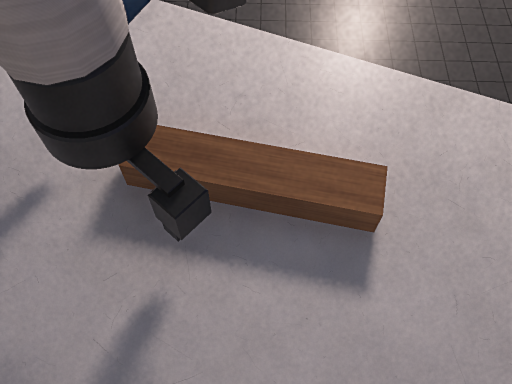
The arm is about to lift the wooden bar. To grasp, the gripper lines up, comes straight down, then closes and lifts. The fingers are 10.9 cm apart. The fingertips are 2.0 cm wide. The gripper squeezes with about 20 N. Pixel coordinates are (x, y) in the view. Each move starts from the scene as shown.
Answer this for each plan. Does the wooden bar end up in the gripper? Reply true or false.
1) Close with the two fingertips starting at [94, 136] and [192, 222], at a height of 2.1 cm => false
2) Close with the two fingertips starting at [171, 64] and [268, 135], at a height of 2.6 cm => false
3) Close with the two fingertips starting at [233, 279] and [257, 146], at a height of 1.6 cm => true
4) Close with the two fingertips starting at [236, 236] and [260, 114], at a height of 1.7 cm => true
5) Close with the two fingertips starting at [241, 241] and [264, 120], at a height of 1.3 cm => true
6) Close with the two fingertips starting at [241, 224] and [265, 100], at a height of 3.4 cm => false
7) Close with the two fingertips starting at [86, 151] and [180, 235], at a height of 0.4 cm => false
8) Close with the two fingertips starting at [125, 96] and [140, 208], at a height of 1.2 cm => false
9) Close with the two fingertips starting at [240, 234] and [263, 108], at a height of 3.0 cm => false
